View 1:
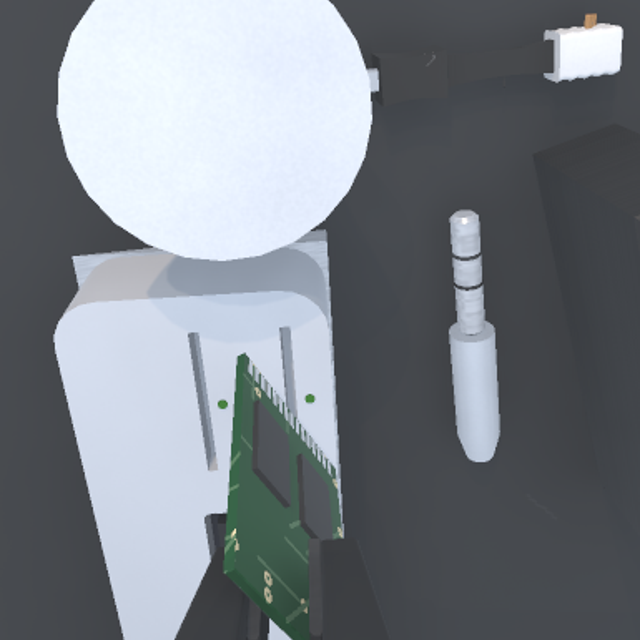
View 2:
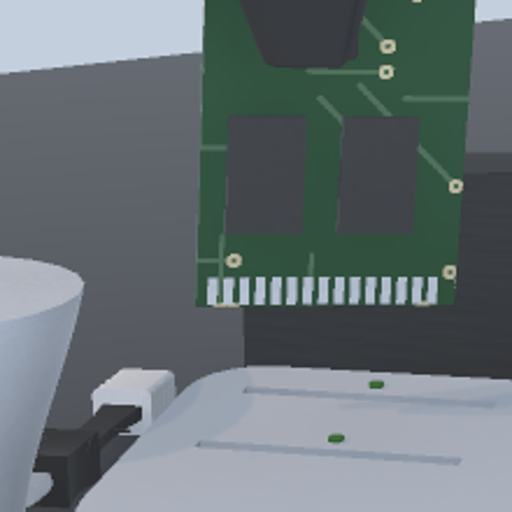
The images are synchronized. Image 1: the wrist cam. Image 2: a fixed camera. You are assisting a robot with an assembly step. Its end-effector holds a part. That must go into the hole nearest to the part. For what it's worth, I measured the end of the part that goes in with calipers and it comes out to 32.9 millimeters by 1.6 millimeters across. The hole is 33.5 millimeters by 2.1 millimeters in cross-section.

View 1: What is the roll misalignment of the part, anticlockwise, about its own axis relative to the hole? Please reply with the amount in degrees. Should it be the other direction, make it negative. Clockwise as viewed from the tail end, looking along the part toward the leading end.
+26

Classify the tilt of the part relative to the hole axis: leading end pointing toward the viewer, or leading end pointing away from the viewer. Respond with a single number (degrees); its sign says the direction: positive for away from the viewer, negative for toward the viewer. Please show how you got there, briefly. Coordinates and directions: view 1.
If it were straight, the part would be seen about 36° from end-on
It's seen about 42° from end-on
Its tail end leans 42 - 36 = 6° away from the viewer, so its leading end points toward the viewer
=> -6

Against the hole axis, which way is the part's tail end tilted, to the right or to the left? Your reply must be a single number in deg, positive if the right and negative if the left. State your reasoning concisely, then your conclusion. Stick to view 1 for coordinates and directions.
Leading end at [289, 415]
30 mm back along its center line: [293, 551]
If it were straight, that would be at [286, 537]
The difference has a component of 8.0 px to the right
At about 6.8 px/mm, that's 8.0 / 6.8 = 1.2 mm
Its tail end leans asin(1.2 / 30) = 2° that way, so its leading end points to the left
=> +2

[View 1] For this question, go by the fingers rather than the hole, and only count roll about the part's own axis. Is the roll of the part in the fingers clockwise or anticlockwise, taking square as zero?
Anticlockwise

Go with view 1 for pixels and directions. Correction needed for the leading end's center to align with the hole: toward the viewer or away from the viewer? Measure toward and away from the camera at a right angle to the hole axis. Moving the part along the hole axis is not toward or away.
Away

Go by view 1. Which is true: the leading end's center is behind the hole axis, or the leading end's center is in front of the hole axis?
In front
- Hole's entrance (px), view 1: [291, 399]
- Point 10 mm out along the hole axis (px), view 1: [290, 429]
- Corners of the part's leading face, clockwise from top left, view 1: [237, 355], [244, 351], [335, 468], [328, 471]
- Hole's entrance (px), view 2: [368, 397]
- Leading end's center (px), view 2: [325, 304]
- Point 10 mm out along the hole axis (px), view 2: [363, 324]
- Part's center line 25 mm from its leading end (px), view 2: [335, 113]
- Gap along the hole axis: 12.3 mm
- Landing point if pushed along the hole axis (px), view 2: [331, 394]
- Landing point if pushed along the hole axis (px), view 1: [289, 378]

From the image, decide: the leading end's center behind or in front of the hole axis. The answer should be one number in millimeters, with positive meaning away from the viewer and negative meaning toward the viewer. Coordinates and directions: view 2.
+1.7

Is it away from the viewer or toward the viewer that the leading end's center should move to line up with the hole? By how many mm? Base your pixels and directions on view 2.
Toward, 1.7 mm

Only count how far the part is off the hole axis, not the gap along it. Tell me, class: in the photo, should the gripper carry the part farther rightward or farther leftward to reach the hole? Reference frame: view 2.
It should carry it farther rightward.

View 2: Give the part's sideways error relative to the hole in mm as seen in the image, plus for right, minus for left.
-4.7 mm
